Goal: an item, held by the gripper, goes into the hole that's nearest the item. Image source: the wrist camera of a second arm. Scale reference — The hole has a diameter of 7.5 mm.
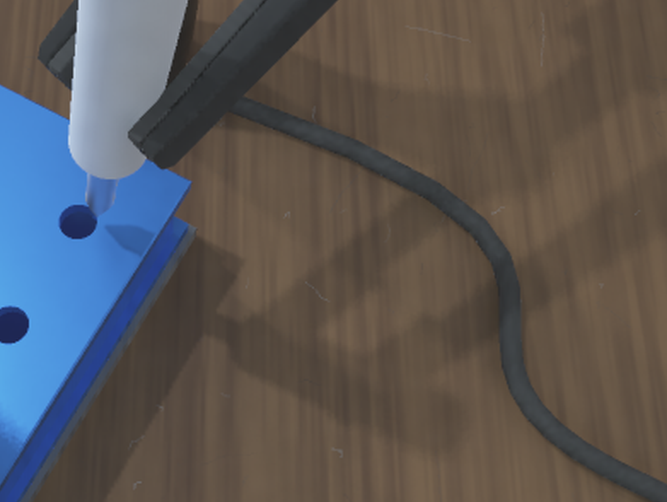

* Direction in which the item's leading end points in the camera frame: [-0.14, 0.28, 0.95]
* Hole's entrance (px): [77, 221]
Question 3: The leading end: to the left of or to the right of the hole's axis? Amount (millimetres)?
Right, 3.8 mm
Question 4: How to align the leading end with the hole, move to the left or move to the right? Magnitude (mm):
Left, 3.8 mm
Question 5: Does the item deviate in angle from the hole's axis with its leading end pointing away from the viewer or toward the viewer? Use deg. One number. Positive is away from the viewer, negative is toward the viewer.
+5
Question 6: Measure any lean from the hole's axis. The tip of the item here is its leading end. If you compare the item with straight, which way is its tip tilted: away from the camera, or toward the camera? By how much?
Away from the camera, 5 degrees
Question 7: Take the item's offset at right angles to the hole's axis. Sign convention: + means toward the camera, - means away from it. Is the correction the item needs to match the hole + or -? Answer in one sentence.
The correction is -.
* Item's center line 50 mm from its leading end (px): [120, 73]
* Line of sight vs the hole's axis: 27°
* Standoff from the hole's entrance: 3.4 mm
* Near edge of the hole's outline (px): [80, 239]
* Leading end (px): [96, 215]
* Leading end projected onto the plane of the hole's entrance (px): [98, 223]
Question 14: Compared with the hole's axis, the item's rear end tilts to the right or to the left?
Right
